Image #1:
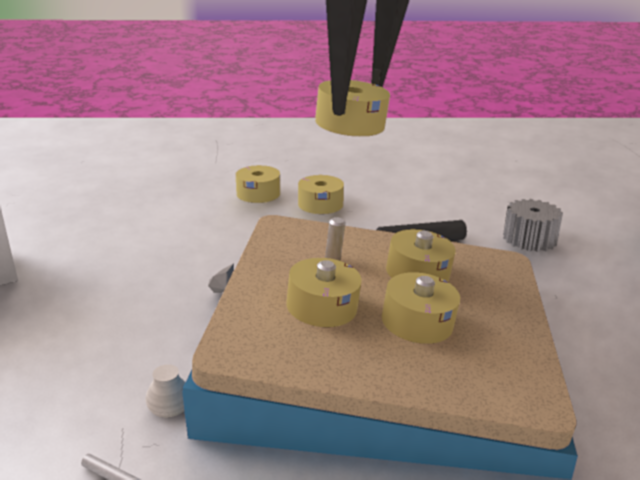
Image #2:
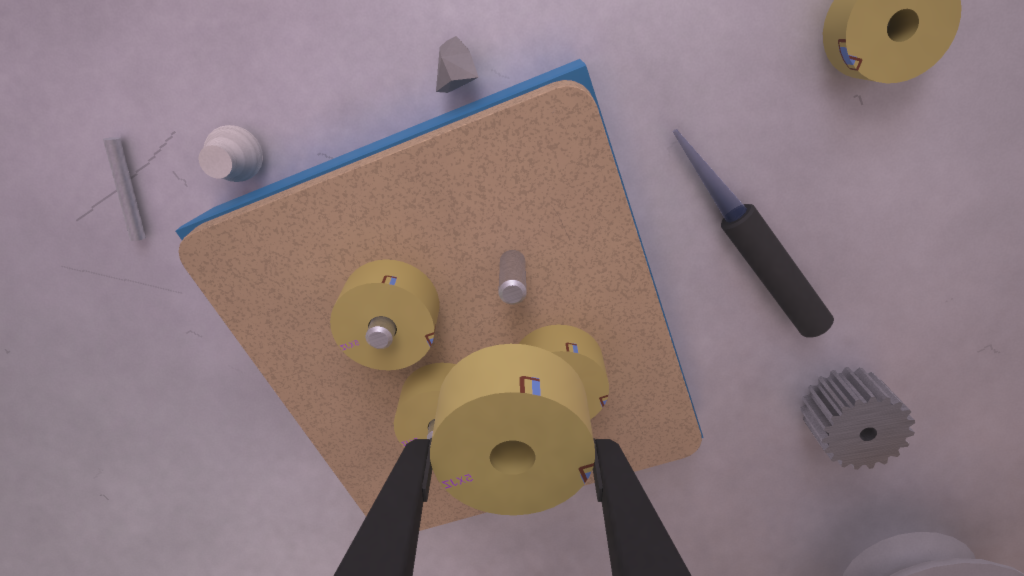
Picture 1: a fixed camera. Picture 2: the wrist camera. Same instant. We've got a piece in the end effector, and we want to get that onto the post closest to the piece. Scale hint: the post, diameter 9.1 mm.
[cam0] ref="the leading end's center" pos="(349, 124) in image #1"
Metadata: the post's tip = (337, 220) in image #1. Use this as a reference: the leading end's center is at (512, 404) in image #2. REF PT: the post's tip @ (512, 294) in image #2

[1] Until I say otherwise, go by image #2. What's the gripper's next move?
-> It's lined up and straight, so guide it straight on.
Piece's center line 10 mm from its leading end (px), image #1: (352, 105)
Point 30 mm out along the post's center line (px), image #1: (344, 169)
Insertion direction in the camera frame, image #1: [-0.10, 0.87, 0.48]
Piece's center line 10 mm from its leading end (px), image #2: (512, 432)
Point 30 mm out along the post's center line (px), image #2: (512, 346)
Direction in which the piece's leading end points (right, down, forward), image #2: [0.00, -0.48, 0.88]
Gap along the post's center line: 55.2 mm
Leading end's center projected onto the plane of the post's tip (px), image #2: (512, 293)
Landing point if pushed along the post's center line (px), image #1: (337, 220)
